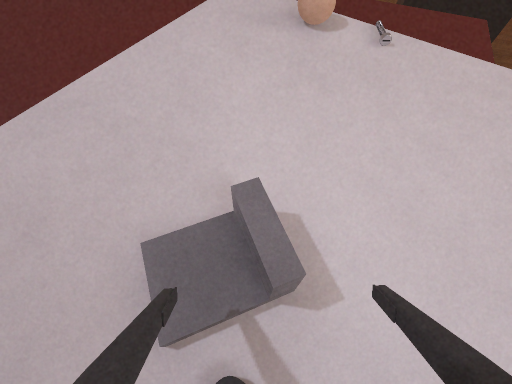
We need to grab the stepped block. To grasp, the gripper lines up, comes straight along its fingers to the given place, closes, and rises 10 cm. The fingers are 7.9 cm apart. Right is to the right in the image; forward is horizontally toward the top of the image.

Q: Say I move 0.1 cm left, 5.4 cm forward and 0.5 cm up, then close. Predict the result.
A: The fingers miss it, and close on air.
